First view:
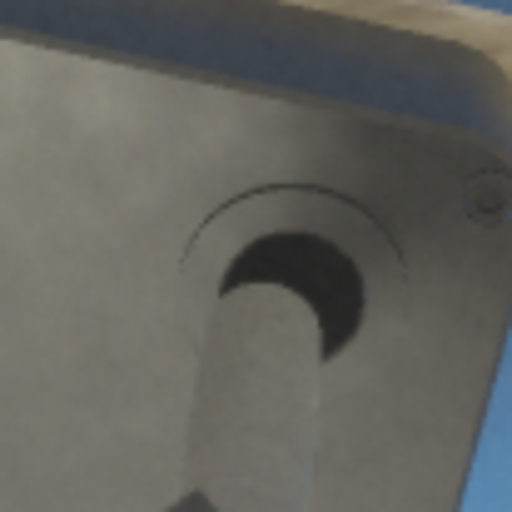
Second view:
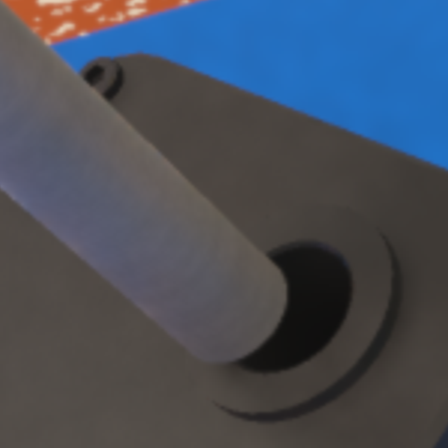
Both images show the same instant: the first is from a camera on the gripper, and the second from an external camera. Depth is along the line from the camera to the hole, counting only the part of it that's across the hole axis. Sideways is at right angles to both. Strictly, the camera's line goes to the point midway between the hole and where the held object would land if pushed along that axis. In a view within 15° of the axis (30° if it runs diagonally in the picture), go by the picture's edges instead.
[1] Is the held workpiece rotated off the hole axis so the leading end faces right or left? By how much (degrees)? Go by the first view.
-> 0°
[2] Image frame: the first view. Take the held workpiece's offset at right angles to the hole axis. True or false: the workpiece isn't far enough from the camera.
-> False
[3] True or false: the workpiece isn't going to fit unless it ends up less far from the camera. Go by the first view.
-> True
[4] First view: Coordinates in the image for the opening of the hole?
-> (292, 301)
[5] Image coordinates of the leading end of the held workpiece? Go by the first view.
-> (262, 337)
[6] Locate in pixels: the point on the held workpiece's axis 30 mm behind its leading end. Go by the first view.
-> (246, 476)
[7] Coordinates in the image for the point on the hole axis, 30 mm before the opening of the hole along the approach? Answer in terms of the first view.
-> (280, 432)
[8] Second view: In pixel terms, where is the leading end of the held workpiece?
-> (234, 309)
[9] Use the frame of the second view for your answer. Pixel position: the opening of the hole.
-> (286, 306)
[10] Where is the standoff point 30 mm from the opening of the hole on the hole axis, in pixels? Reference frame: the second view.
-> (100, 129)
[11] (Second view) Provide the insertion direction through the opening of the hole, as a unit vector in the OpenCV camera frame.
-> [0.37, 0.43, 0.82]
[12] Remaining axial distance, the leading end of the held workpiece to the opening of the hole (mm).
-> 3.1 mm
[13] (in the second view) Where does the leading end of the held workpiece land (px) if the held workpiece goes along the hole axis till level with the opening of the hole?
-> (251, 326)
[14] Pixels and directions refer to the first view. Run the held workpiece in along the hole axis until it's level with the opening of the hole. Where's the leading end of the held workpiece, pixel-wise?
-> (263, 325)
